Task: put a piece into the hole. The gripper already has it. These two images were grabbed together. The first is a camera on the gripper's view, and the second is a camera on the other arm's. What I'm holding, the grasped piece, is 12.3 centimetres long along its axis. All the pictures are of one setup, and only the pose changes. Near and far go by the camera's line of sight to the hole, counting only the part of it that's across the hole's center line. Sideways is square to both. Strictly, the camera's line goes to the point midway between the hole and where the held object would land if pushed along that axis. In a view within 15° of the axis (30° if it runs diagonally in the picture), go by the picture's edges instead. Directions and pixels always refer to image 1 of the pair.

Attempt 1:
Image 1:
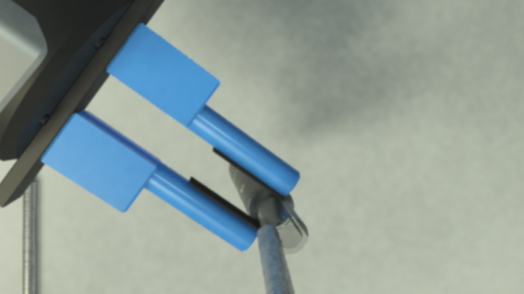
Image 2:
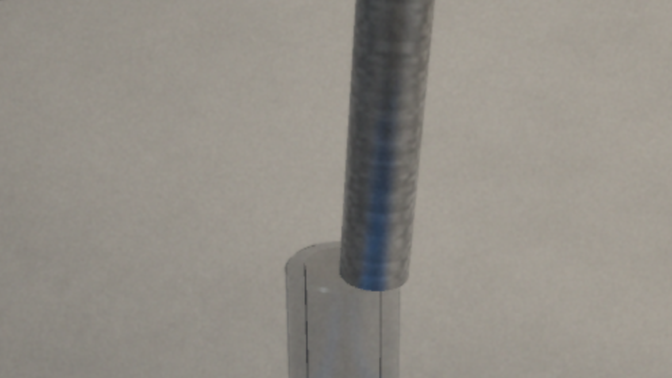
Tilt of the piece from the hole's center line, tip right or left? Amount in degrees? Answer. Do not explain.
5 degrees right

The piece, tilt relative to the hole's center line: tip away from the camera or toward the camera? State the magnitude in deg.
3 degrees away

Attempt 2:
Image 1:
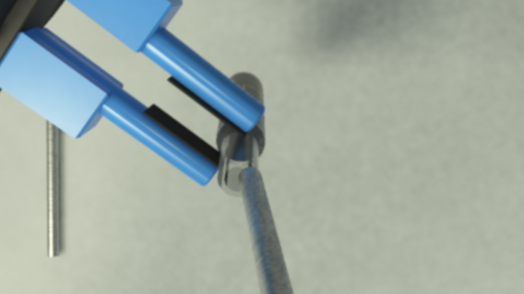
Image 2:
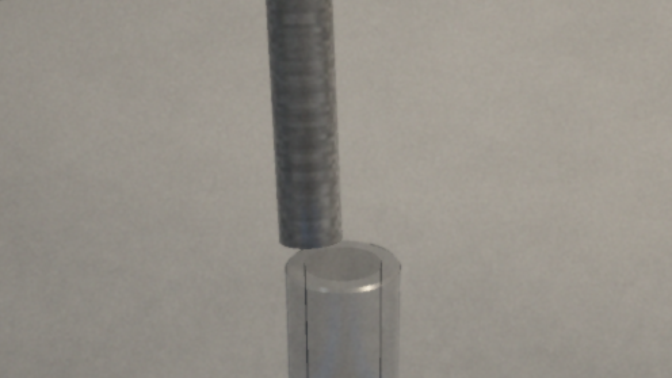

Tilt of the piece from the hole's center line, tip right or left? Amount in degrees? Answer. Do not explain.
6 degrees left

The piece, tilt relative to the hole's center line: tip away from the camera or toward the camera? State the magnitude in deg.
2 degrees toward

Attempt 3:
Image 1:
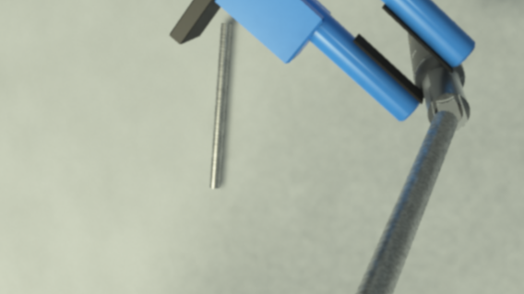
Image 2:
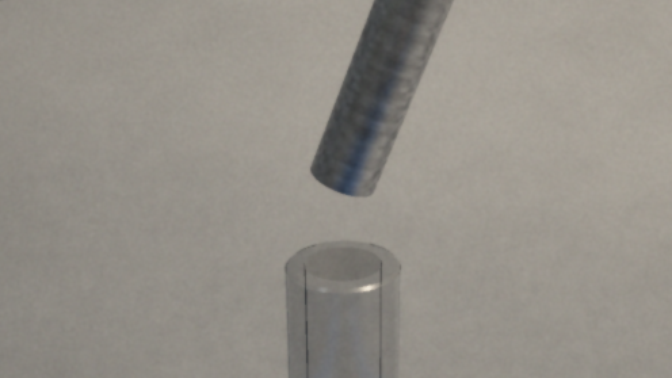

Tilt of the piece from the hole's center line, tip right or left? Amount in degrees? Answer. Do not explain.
20 degrees right

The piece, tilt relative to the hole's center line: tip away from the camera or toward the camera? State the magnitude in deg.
7 degrees toward

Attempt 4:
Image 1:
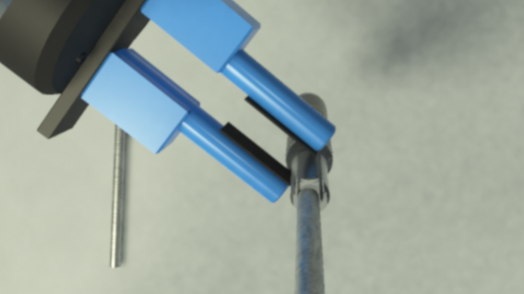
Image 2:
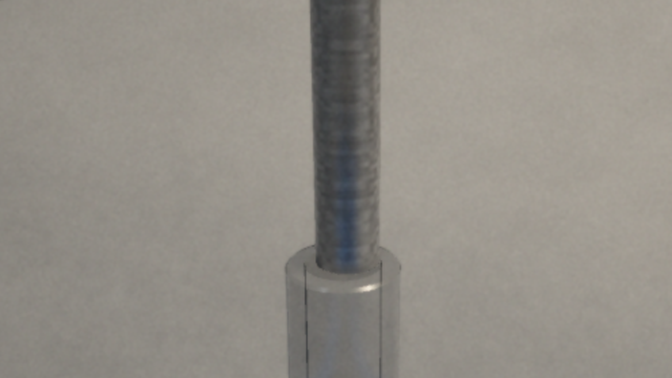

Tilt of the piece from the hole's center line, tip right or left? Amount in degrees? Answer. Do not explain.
0 degrees

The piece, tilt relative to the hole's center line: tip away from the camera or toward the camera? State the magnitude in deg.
0 degrees

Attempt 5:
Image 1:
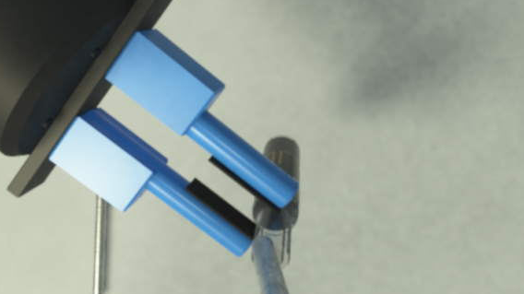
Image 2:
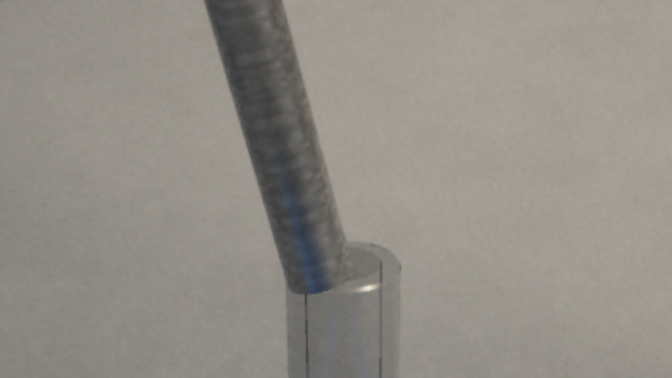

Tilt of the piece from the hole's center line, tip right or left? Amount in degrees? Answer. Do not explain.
7 degrees left

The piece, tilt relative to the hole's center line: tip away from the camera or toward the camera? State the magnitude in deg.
11 degrees away
